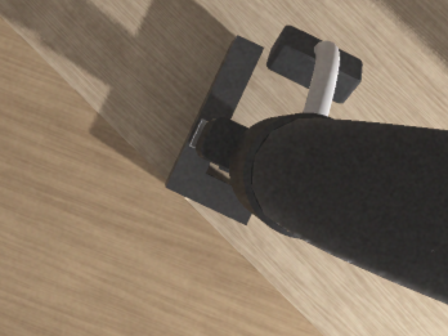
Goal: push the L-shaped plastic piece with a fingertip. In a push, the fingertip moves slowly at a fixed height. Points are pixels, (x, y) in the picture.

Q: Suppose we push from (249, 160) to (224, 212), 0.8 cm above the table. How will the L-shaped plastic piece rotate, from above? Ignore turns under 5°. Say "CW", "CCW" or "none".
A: CW
